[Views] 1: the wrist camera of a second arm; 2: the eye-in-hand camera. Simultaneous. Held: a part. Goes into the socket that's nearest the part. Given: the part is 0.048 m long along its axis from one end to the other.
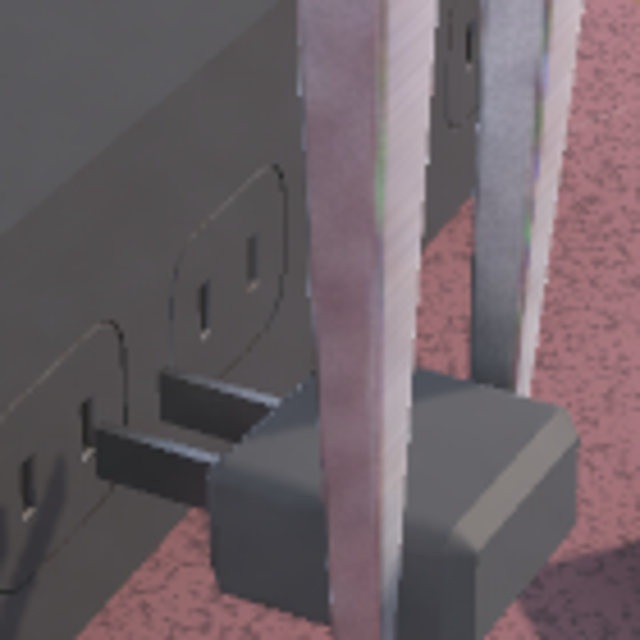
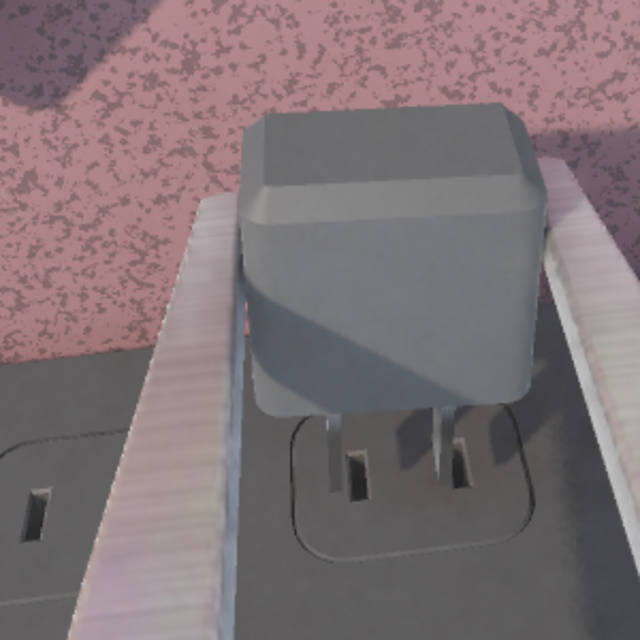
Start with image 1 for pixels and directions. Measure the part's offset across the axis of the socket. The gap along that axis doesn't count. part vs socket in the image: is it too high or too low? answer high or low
high

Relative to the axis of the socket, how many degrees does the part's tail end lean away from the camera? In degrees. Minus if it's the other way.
-4

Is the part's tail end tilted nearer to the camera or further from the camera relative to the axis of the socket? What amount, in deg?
Nearer, 4°

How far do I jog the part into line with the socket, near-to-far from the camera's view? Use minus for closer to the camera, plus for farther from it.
+1.3 mm

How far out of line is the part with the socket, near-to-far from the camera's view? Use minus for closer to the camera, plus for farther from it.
-1.3 mm

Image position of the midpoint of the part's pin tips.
[129, 420]

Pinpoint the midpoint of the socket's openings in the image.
[58, 456]

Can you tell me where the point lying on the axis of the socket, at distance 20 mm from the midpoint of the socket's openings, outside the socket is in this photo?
[223, 503]

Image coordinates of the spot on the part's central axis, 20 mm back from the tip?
[291, 468]

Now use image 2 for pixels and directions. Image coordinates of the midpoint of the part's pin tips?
[388, 467]

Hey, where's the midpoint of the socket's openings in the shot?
[408, 468]

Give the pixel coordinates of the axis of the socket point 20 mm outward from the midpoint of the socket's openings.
[399, 353]

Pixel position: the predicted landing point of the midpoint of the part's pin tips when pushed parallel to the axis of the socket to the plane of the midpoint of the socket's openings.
[392, 508]

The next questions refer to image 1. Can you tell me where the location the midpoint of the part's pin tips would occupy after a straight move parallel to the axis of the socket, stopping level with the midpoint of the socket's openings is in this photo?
[68, 403]
